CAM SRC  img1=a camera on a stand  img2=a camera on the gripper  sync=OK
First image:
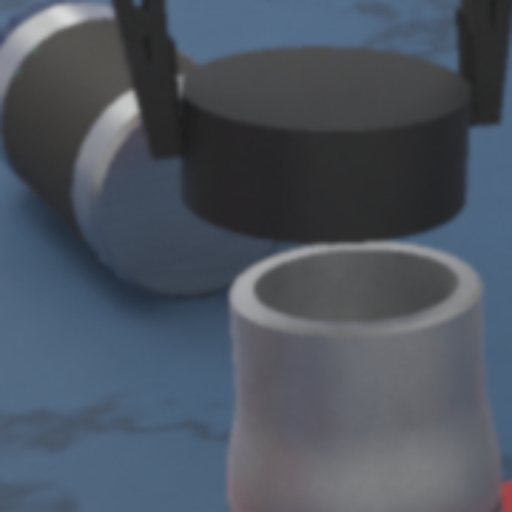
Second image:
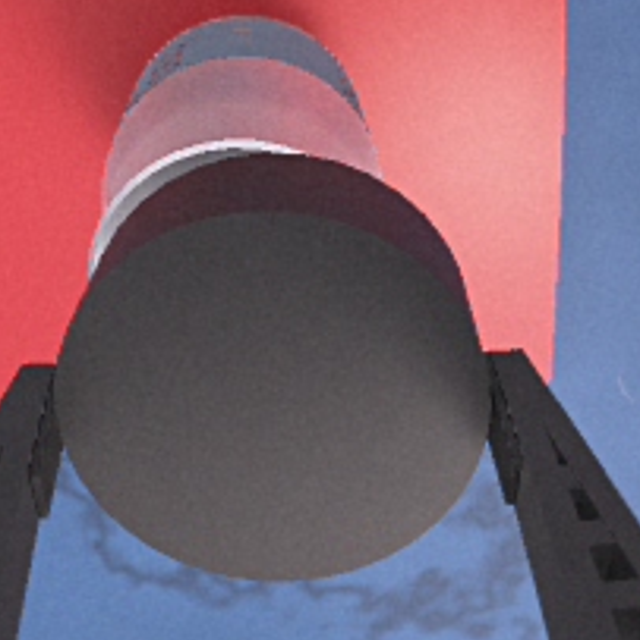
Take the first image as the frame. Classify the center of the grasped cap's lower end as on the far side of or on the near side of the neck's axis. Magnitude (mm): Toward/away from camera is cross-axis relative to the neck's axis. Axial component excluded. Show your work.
The first image: leading end at (323, 196), neck at (355, 284)
The second image: leading end at (278, 334), neck at (239, 287)
Let g be the gap along the axis, d the offset away from the first image's camera, and s the offset to the right in the first image
s ≈ -4.7 mm
In the first image it looks 14.9 mm out along the axis: 0.93 g + 0.36 d = 14.9
In the second image it looks 5.7 mm out along the axis: 0.44 g + 0.89 d - 0.1 s = 5.7
Solving: g = 17.0 mm, d = -2.5 mm
So: Near side, 2.5 mm
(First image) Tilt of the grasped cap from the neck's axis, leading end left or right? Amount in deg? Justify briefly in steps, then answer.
Leading end at (323, 196)
10 mm back along its center line: (324, 139)
If it were straight, that would be at (320, 139)
The difference has a component of 3.9 px right
At about 6.05 px/mm, that's 3.9 / 6.05 = 0.6 mm
Its tail end leans asin(0.6 / 10) = 3° that way, so its leading end points left
So: Left, 3 degrees
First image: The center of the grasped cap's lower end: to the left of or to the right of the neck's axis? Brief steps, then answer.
Leading end at (323, 196), neck at (355, 284)
Gap along the axis ≈ 16.9 mm
Pushed straight on, it lands at (327, 290)
Its miss has a component of 28.1 px left
Scale that way ≈ 5.92 px/mm
Offset = 28.1 / 5.92 = 4.7 mm
So: Left
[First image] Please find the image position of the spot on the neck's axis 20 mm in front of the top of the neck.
(350, 172)
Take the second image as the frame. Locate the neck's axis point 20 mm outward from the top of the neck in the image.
(237, 359)
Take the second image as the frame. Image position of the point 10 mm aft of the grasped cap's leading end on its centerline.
(274, 374)
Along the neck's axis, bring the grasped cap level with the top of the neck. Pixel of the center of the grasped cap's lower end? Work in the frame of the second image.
(275, 276)
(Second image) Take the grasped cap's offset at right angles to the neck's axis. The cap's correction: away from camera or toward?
Away from the camera.
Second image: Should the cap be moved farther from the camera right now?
Yes
